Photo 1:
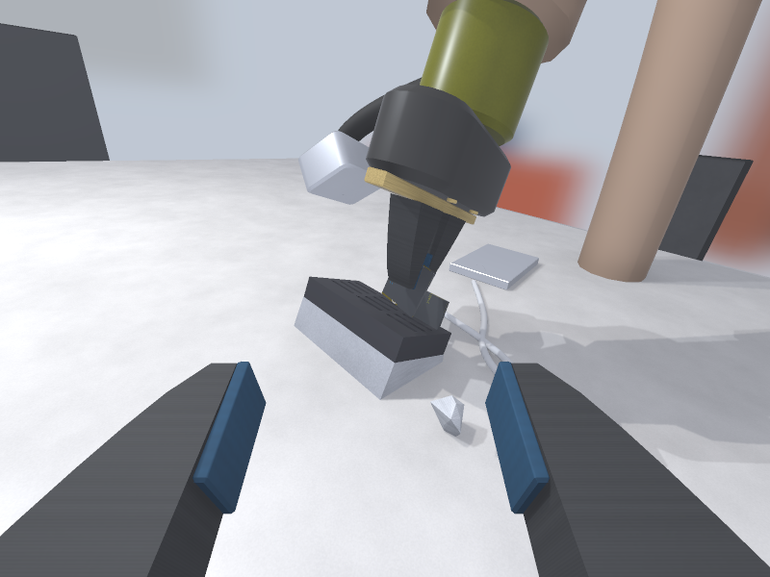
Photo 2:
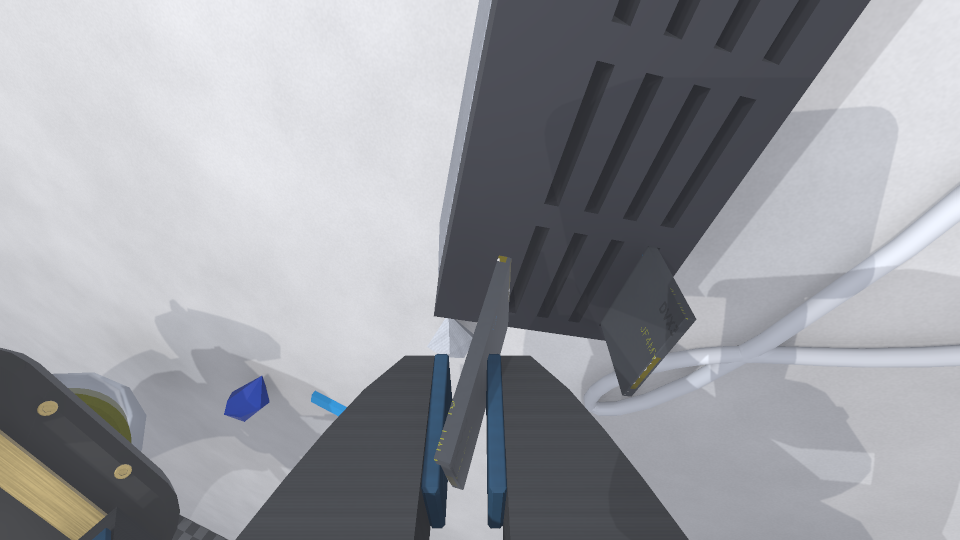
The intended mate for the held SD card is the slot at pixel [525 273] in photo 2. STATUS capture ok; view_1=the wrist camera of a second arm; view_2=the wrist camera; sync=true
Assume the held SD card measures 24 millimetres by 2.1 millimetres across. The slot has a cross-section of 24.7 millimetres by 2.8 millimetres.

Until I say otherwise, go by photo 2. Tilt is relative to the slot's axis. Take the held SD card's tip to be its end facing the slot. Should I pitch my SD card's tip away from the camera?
Yes.
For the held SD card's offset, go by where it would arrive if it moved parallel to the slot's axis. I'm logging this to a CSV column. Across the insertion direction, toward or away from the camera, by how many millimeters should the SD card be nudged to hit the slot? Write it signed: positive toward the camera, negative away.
-4.6
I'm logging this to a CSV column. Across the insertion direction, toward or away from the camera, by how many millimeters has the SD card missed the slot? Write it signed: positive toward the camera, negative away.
4.6
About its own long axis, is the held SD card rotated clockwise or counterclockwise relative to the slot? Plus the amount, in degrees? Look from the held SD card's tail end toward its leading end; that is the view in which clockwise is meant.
Counterclockwise, 12°
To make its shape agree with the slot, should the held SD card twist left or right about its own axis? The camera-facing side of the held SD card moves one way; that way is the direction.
Right
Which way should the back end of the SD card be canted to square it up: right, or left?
It should be canted right.
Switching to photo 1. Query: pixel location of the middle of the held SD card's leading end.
(397,304)
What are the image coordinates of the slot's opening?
(401,322)
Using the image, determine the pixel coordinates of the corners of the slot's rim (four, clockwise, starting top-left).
(385,314), (388,314), (417,331), (414,331)
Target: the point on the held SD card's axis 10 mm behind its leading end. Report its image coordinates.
(403,292)
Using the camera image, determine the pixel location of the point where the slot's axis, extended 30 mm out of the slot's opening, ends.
(417,276)
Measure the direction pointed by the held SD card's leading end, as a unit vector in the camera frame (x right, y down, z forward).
[-0.33, 0.77, 0.55]
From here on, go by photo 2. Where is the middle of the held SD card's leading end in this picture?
(504,294)
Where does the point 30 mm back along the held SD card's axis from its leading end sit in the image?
(455,463)
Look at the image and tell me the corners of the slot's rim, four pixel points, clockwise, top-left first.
(535,225), (549,228), (515,313), (504,311)
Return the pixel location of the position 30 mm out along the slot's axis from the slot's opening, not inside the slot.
(541,399)
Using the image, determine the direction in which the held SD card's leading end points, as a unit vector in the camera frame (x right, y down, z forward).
[0.27, -0.79, 0.55]
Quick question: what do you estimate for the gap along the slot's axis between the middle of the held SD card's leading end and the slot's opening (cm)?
1.04 cm
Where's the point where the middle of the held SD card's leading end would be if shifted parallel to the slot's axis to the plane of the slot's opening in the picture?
(501,259)
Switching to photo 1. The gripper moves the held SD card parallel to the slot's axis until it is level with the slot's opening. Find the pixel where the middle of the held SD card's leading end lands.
(391,320)
